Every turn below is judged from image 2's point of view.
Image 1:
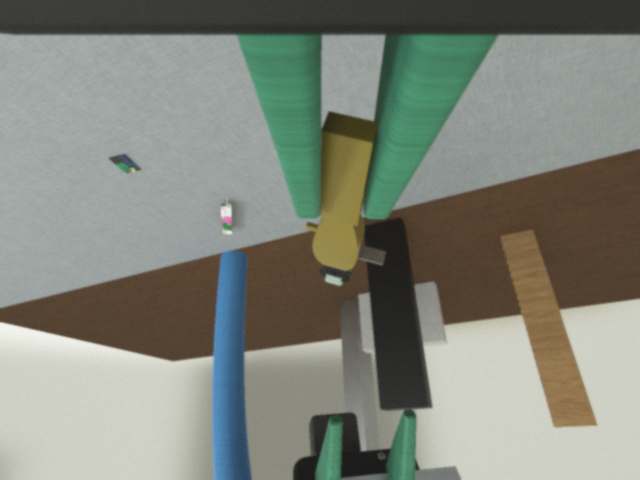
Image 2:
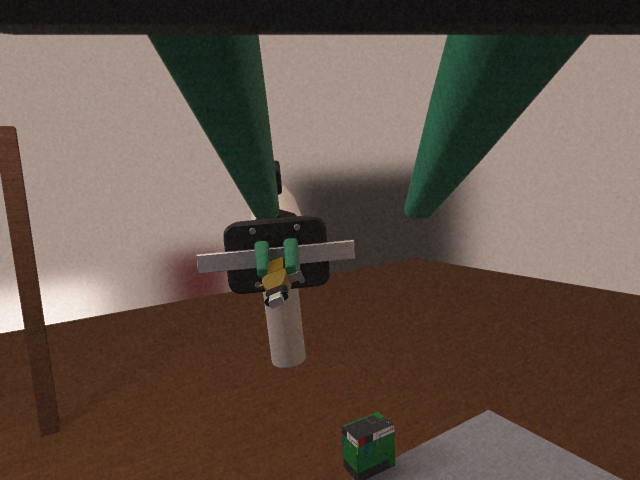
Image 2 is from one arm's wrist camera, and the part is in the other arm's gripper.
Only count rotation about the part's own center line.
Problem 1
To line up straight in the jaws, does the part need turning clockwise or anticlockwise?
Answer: clockwise
